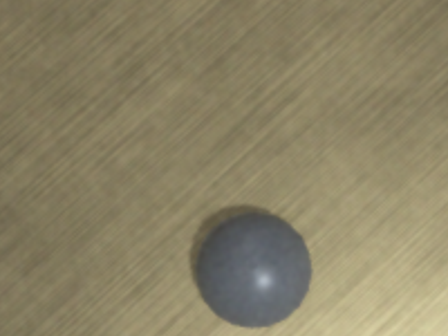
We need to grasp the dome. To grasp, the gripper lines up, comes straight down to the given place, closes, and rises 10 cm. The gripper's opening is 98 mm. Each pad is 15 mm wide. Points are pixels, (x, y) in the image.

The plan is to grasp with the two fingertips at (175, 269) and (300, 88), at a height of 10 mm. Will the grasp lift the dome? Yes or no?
No
